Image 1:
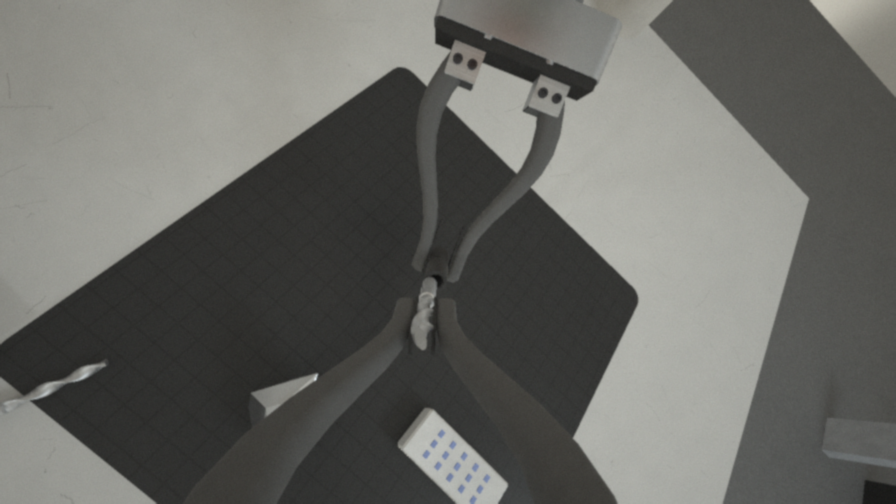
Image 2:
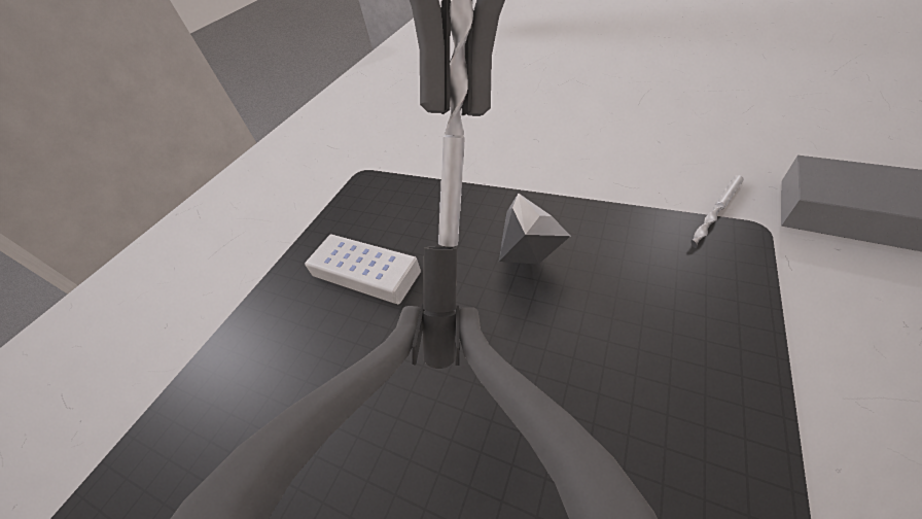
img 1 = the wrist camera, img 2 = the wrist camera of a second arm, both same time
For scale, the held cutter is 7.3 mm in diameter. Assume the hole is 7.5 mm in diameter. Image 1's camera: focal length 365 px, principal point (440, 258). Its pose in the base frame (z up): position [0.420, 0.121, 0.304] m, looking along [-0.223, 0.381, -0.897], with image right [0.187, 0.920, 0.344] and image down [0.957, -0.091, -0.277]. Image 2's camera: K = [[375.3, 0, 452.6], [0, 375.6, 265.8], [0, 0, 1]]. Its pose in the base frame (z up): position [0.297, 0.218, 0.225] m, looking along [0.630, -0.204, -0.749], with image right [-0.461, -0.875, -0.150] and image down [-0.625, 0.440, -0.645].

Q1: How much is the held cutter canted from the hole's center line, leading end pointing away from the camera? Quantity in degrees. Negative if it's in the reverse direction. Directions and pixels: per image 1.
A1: 12.4
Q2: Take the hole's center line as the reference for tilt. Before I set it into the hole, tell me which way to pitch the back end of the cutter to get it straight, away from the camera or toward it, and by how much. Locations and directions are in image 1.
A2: Away from the camera by 12.4°
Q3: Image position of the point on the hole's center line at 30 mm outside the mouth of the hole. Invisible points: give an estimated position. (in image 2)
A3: (441, 162)
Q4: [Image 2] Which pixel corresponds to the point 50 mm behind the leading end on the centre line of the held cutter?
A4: (456, 97)
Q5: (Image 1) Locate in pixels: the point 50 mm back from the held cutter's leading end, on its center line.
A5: (425, 307)
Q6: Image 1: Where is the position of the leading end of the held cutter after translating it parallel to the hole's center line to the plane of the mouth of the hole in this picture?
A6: (429, 283)
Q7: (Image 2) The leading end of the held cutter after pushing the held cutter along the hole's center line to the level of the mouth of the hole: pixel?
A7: (447, 247)
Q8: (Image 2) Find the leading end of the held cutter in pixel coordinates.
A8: (447, 245)
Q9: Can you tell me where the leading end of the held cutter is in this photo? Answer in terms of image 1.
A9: (429, 283)
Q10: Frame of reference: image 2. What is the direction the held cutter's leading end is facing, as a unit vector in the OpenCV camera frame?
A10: [-0.06, 0.93, 0.35]
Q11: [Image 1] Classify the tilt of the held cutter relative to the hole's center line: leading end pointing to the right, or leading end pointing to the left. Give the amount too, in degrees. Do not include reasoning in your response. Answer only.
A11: left, 0.2°
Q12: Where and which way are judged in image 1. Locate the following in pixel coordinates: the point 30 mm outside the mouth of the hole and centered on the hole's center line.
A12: (432, 307)
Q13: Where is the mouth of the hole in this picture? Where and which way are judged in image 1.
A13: (435, 281)
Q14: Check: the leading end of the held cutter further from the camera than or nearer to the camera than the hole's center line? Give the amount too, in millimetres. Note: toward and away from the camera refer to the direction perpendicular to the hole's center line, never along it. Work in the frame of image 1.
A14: further, 1.5 mm
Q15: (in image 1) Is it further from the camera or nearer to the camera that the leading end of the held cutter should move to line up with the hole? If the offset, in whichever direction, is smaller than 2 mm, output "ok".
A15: ok
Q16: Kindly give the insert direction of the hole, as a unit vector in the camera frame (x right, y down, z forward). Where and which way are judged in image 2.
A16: [-0.02, 0.99, 0.15]
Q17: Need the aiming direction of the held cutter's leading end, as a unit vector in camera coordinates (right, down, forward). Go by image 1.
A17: [0.00, -0.12, 0.99]
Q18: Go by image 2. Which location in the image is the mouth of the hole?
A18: (440, 248)
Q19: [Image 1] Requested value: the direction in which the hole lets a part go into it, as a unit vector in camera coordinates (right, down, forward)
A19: [0.04, -0.33, 0.94]
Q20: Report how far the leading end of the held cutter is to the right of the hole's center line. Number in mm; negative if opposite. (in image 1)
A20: -3.0
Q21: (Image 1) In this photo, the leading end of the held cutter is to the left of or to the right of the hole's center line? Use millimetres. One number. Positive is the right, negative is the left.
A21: -3.0
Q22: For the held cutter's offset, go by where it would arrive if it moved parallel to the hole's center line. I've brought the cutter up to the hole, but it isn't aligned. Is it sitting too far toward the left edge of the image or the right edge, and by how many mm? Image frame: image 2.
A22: The right edge, 2.7 mm
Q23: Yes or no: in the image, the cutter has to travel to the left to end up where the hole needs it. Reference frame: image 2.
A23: Yes
